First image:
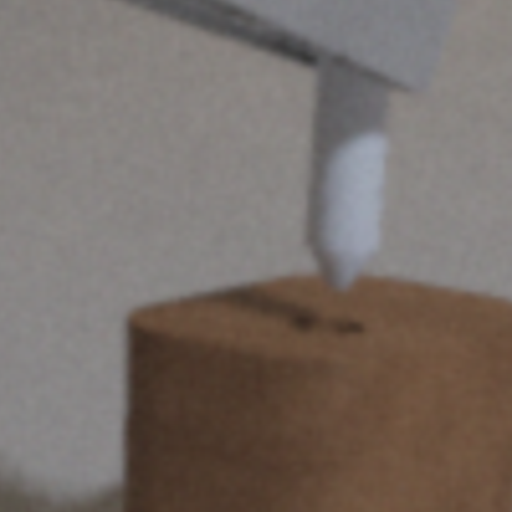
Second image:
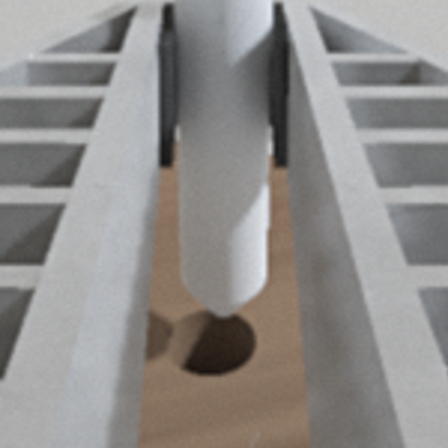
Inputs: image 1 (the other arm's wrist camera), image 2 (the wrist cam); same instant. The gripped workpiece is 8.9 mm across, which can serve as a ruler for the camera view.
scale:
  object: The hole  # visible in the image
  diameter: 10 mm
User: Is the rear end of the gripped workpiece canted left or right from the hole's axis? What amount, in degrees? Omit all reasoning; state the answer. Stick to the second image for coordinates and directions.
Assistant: Right, 2°
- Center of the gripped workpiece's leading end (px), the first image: [337, 286]
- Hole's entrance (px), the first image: [326, 325]
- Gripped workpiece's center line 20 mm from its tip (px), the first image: [350, 124]
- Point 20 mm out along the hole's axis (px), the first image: [334, 164]
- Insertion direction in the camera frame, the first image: [-0.09, 0.96, 0.27]
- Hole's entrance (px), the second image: [211, 342]
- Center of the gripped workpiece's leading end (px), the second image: [223, 308]
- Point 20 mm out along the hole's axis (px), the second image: [203, 209]
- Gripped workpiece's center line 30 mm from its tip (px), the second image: [223, 90]
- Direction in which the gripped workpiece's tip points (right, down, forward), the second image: [0.00, 0.82, 0.58]
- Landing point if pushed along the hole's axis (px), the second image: [224, 340]
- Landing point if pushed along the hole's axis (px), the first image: [335, 327]
